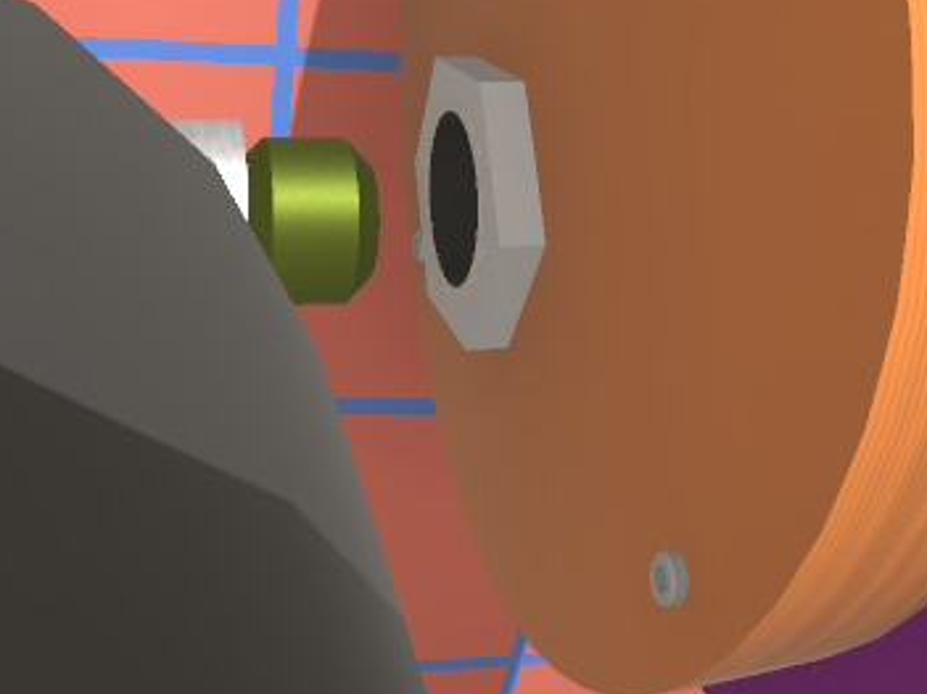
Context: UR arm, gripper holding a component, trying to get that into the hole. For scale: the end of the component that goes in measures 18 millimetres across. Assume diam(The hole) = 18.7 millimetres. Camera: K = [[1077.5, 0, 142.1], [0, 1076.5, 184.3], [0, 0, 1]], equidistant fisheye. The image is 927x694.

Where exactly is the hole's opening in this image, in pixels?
(452, 199)

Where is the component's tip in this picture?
(366, 220)

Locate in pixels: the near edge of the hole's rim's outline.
(478, 197)

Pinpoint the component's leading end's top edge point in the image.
(366, 162)

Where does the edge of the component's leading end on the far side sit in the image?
(355, 220)

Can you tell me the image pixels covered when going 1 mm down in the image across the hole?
9.5

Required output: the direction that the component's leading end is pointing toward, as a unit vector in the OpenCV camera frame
[1.00, 0.00, 0.00]

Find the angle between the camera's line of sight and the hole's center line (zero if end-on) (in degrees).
74

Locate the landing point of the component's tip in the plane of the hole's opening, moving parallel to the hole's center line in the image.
(442, 217)

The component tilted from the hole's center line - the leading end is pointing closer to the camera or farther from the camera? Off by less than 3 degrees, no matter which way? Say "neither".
neither

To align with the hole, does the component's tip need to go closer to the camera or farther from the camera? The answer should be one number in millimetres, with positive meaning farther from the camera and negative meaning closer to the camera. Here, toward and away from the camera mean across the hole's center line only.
-4.0

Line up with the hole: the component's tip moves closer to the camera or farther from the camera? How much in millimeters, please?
4.0 mm closer

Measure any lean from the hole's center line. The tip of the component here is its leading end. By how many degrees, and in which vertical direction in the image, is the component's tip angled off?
2° down

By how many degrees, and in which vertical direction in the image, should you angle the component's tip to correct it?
2° up

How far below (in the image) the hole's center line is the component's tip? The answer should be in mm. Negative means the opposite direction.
1.9

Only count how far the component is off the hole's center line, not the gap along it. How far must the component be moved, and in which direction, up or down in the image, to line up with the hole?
1.9 mm up
